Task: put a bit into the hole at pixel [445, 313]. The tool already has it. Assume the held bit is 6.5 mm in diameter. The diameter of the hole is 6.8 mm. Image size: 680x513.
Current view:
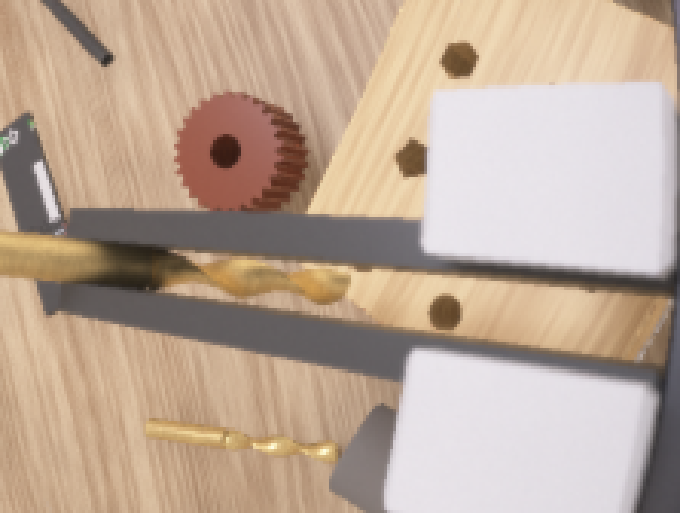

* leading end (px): (341, 289)
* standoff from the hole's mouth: 15.0 mm
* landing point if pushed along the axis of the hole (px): (380, 294)
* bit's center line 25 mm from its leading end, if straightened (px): (257, 278)
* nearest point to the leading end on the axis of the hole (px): (412, 310)
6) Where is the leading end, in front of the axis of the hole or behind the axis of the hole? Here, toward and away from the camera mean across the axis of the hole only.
behind
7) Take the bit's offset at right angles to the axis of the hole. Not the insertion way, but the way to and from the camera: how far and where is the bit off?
14.1 mm too far from the camera
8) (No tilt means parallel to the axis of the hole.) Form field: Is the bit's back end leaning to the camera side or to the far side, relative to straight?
The back end leans 22° to the far side.
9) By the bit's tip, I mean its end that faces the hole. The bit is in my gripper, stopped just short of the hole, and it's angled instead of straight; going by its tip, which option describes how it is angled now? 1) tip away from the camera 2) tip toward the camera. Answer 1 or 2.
2
